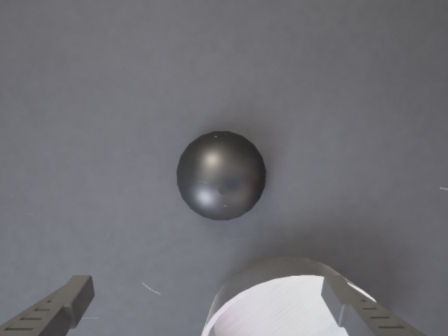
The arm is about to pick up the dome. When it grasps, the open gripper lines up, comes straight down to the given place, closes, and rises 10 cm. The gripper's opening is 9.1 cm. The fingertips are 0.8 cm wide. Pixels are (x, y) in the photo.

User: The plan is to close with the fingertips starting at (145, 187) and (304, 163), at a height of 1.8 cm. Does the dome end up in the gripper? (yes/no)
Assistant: no
